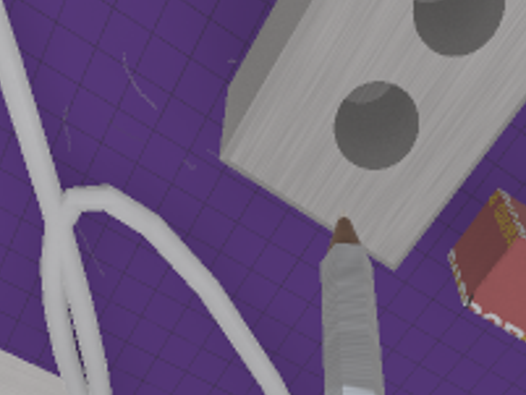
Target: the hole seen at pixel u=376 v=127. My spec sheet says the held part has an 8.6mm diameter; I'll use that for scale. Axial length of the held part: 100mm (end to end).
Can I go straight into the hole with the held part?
Not yet. Swing the held part's tail end 2 deg to the right and 6 deg toward the viewer, pivoting on its leading end. Move the held part 9 mm to the right and 8 mm toward the viewer. Then guide it straight in.
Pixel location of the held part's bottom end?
[343, 211]
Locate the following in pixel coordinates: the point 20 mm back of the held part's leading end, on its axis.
[347, 275]
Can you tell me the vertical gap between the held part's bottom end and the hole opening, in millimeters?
16
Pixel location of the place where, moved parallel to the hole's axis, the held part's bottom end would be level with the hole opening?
[338, 177]
